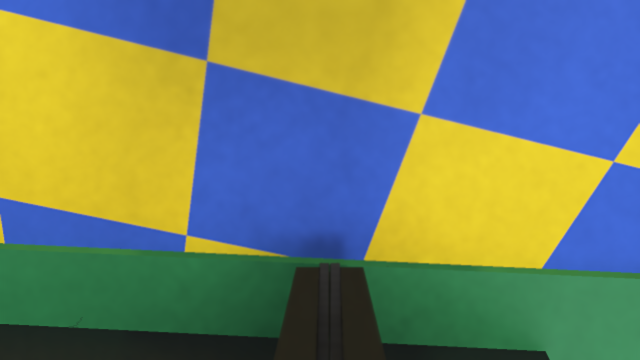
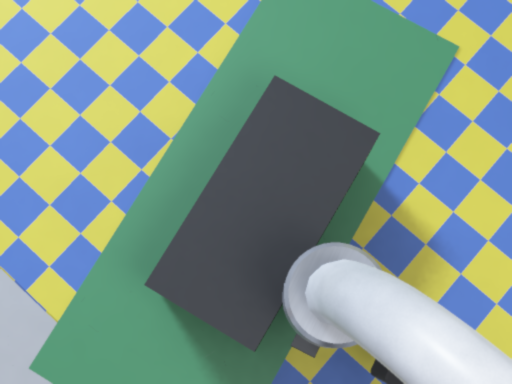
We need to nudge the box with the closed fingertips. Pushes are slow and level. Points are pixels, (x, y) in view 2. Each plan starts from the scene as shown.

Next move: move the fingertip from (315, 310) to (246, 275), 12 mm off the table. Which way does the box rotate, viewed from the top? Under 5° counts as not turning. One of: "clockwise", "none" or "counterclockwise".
clockwise

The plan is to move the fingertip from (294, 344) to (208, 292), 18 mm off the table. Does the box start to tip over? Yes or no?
No

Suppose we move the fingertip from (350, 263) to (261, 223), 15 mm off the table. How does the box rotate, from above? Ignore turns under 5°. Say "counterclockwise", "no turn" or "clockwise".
no turn

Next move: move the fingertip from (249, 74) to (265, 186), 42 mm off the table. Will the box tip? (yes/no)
no

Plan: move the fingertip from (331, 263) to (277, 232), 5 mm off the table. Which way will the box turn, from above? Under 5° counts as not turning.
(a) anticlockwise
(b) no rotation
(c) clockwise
b

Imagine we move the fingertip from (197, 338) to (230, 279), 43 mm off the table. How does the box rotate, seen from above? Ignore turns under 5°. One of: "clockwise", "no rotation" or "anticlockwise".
no rotation

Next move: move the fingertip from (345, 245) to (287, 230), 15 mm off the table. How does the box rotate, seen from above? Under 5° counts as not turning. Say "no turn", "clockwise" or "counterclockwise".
no turn
